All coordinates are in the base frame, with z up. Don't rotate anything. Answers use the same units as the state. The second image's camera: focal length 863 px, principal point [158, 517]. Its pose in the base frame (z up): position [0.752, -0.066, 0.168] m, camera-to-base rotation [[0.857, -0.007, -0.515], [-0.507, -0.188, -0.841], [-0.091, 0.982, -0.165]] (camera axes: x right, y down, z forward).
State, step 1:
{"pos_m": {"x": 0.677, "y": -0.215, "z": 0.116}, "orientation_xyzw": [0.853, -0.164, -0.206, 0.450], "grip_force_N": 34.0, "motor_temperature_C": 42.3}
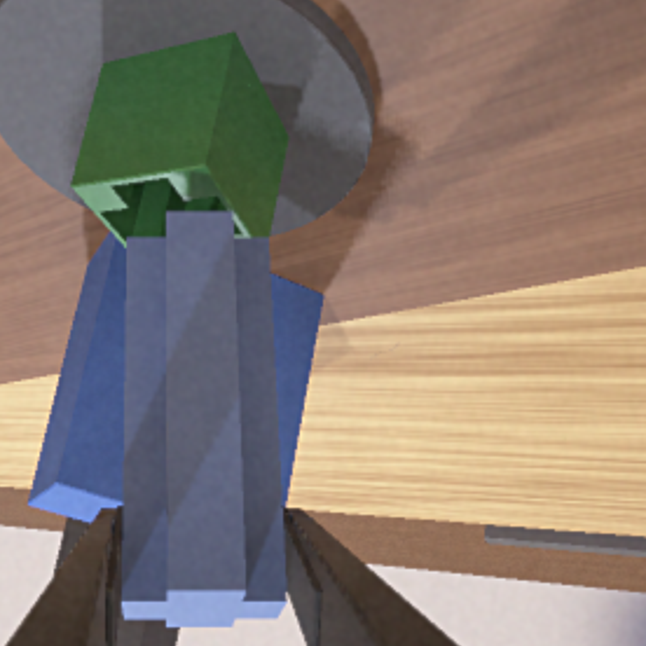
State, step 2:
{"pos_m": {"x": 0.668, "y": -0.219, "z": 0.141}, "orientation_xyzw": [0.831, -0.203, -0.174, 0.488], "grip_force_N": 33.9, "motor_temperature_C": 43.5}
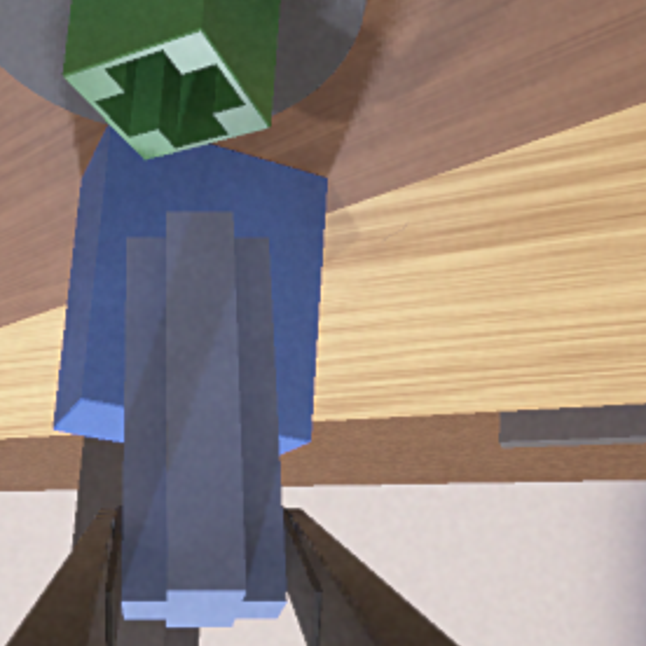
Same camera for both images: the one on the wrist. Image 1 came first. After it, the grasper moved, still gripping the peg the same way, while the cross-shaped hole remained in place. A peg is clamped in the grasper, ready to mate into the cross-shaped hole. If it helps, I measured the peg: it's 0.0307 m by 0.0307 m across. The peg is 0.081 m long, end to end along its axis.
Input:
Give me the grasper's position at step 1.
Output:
{"x": 0.677, "y": -0.215, "z": 0.116}
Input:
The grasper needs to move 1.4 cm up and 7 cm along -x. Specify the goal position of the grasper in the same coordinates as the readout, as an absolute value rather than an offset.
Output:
{"x": 0.598, "y": -0.219, "z": 0.155}
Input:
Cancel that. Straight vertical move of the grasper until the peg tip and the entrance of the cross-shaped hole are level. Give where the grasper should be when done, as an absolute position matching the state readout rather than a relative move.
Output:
{"x": 0.668, "y": -0.219, "z": 0.104}
